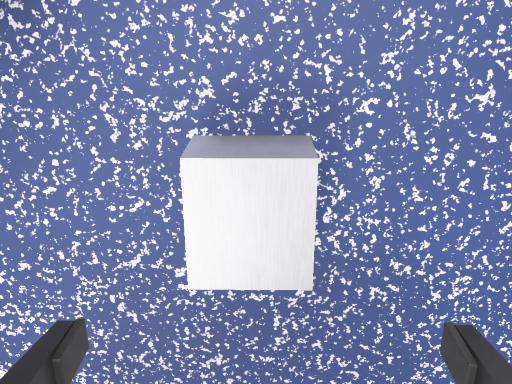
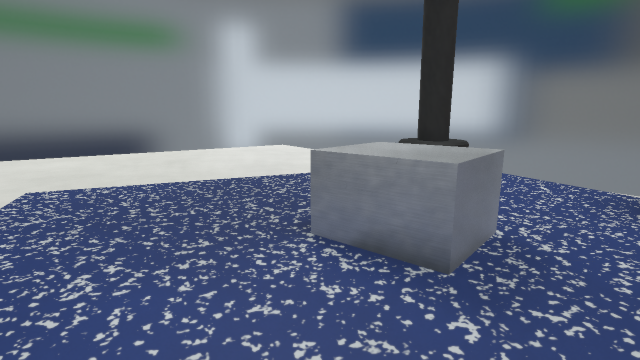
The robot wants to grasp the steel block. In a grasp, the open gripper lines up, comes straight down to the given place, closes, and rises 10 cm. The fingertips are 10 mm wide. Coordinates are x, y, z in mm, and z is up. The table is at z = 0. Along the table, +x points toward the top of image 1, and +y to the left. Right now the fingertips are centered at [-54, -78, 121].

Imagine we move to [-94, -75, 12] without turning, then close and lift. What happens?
It slips out as the fingers close.
